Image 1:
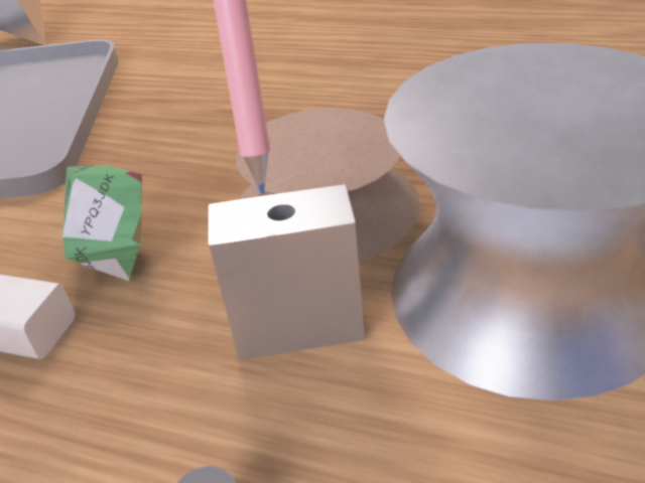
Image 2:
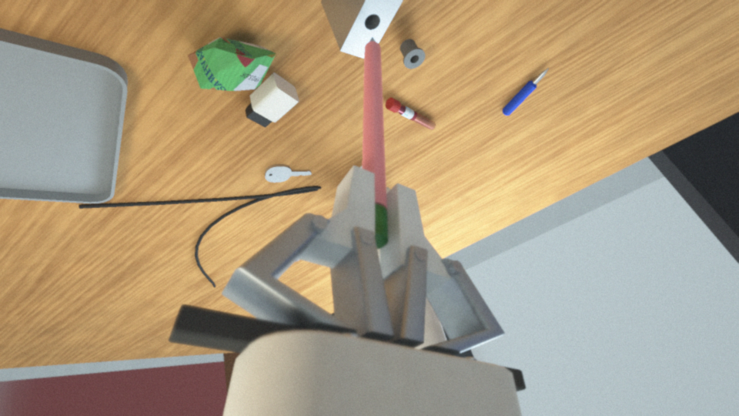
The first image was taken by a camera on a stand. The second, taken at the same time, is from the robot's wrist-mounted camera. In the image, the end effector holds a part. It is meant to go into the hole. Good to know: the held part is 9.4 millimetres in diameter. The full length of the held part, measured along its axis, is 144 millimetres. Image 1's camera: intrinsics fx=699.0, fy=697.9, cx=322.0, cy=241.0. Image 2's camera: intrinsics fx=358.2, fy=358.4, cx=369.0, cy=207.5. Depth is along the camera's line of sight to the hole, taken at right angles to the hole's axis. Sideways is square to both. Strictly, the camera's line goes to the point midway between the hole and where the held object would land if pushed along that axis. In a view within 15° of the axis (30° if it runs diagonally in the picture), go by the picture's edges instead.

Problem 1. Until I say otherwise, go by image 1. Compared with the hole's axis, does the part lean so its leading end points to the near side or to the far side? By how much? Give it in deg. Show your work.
If it were straight, the part would be seen about 56° from end-on
It's seen about 75° from end-on
Its rear end leans 75 - 56 = 19° to the far side, so its leading end points to the near side
Answer: Near side, 19°
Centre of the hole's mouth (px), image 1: (281, 212)
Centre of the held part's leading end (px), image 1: (262, 193)
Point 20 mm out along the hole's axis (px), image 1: (272, 159)
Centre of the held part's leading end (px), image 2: (372, 37)
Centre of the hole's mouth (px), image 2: (372, 22)
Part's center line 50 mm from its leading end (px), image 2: (373, 86)
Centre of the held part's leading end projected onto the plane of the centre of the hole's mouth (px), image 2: (368, 29)
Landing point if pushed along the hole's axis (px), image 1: (266, 214)
